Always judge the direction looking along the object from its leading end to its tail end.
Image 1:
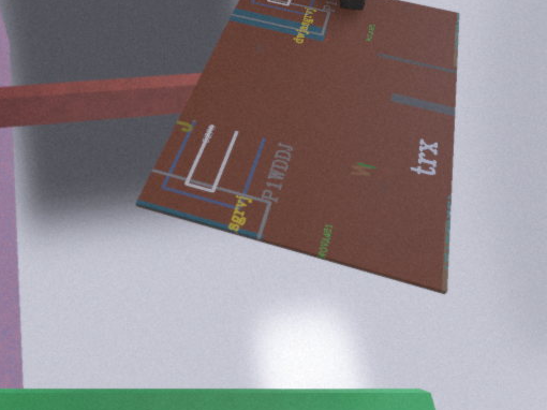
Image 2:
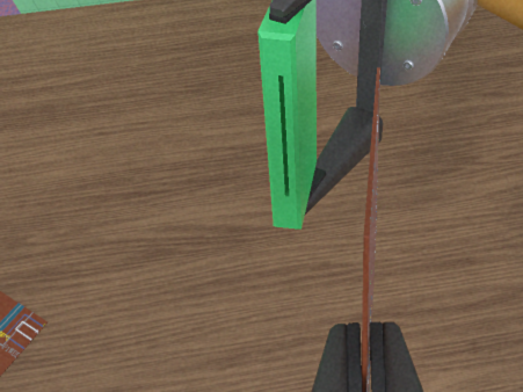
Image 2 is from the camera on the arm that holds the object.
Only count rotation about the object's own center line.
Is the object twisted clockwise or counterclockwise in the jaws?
counterclockwise
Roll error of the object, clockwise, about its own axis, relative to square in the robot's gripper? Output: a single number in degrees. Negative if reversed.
-2.3
